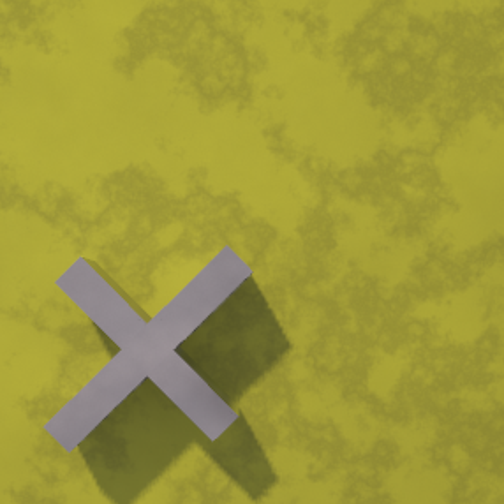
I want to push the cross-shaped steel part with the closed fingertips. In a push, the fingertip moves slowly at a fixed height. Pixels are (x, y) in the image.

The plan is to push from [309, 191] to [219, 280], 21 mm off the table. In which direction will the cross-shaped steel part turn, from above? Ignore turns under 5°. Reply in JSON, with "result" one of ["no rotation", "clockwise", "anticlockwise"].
{"result": "no rotation"}
